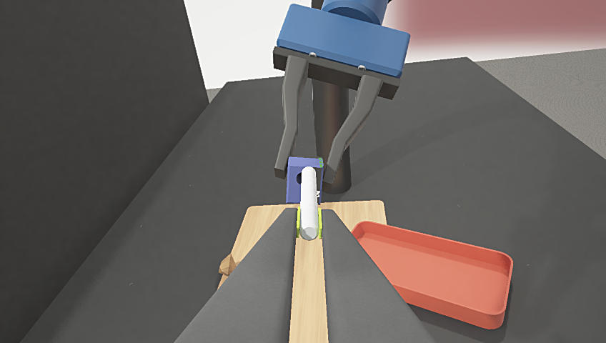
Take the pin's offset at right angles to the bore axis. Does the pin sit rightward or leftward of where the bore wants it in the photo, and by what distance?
Rightward, 3 mm
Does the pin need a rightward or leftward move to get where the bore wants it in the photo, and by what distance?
Leftward, 3 mm
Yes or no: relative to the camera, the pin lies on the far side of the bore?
No
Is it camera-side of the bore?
Yes.
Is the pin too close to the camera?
Yes.
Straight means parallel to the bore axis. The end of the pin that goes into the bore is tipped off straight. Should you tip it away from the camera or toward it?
away
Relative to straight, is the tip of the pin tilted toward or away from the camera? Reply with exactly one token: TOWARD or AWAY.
TOWARD
